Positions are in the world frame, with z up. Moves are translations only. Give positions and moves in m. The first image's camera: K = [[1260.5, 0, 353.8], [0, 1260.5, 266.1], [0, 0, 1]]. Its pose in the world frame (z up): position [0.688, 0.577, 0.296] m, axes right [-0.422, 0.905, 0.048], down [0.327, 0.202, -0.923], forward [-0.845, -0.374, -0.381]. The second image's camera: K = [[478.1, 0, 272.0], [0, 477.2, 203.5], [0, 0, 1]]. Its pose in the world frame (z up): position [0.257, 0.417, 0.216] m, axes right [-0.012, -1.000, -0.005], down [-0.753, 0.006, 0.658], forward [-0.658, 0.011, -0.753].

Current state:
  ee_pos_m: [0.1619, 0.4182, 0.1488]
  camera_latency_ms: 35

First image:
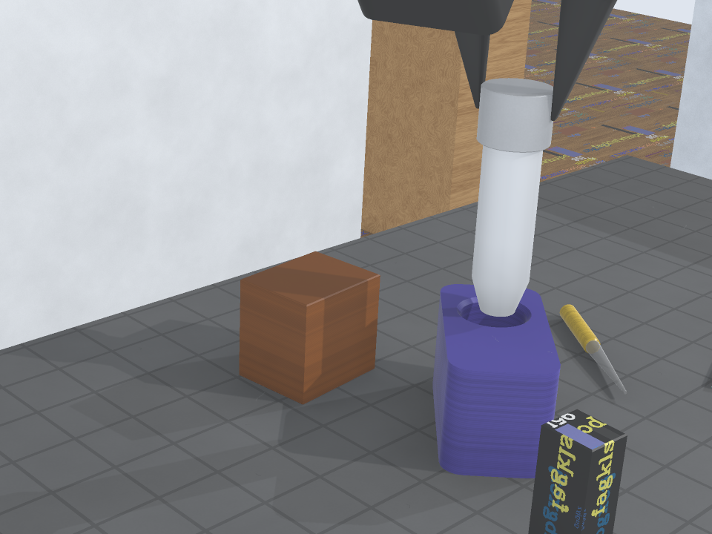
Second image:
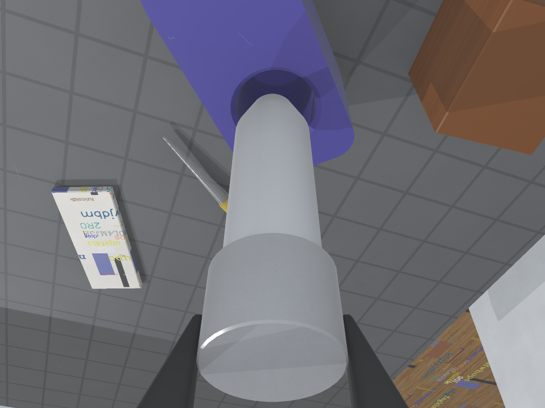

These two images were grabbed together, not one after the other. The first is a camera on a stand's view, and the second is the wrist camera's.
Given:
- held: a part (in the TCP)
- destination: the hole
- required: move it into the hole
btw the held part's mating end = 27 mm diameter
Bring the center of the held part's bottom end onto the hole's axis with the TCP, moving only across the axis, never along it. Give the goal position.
[0.1626, 0.4168, 0.1488]
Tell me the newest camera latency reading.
35 ms
